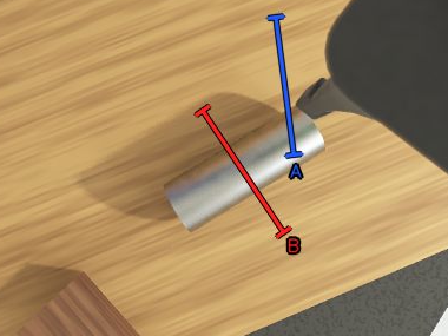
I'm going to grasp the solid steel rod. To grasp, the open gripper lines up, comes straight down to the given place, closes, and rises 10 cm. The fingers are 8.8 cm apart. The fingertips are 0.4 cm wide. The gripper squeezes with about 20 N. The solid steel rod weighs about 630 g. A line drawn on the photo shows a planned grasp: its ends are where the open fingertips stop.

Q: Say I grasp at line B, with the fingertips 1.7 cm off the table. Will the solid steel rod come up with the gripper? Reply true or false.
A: true
